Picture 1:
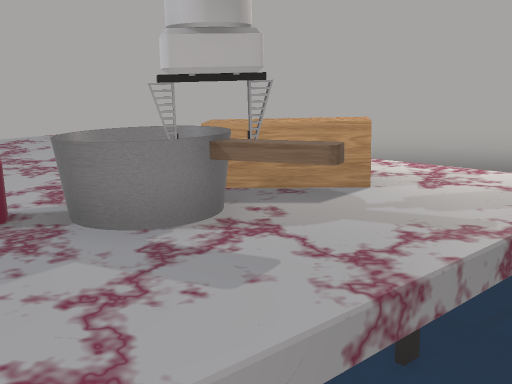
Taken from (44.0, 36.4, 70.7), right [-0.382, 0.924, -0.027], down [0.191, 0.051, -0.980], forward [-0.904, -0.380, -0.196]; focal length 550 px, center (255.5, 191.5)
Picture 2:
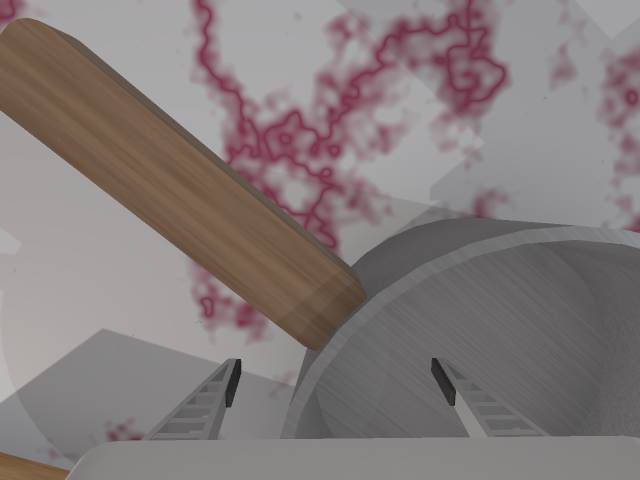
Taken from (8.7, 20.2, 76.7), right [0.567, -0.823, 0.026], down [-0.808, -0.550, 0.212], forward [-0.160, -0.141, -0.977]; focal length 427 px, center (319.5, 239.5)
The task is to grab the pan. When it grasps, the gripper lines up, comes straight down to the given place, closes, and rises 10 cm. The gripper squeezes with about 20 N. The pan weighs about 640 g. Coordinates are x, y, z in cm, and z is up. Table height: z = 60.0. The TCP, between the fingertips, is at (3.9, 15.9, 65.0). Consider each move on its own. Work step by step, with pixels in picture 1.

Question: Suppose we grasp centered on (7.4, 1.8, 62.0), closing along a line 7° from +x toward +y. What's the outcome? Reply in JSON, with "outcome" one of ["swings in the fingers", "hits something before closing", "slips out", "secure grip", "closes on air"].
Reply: Open fingertips: (32, 195) and (73, 183)
Their height above the table: 2.0 cm
Way in: clear.
Between the pads: nothing. They close 0.5 cm to the side of it.
Answer: {"outcome": "closes on air"}

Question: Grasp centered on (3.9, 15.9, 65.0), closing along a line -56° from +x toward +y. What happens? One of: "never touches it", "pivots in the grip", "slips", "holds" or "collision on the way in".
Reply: Open fingertips: (179, 156) and (248, 152)
Their height above the table: 5.0 cm
Way in: clear.
The fingers overlap it by 1.8 cm from their tips.
Width at the pads: 0.8 cm
Once gripped, the pads press on it about 30° from head-on.
Weight: about 640 g
Center of mass: (151, 182), 6.5 cm horizontally from the middle of where it's gripped
That's more twist than the pads can resist.
Answer: pivots in the grip
